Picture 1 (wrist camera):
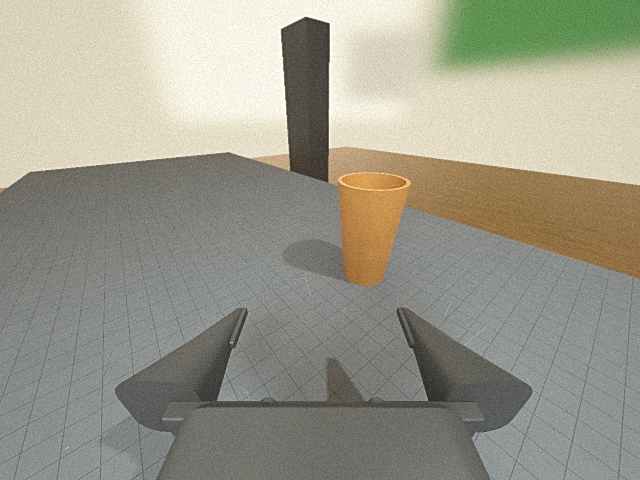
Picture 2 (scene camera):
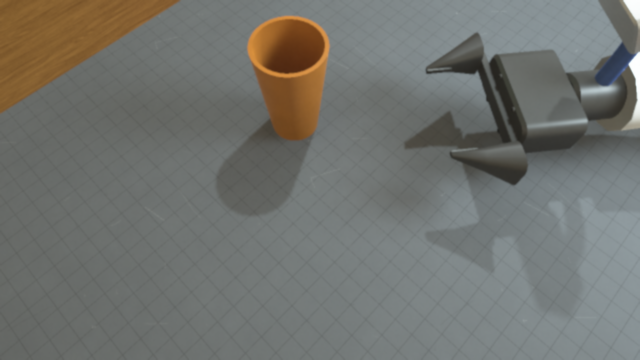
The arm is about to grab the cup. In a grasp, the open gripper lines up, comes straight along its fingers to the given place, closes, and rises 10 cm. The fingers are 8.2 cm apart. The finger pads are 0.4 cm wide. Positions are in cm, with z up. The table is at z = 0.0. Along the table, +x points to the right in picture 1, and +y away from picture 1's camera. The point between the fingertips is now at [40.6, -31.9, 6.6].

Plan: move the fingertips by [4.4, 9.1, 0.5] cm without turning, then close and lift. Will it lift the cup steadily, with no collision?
No

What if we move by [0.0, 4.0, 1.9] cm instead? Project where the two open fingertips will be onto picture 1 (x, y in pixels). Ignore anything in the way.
[259, 243] and [383, 243]

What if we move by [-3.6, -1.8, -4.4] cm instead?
[189, 388] and [331, 388]
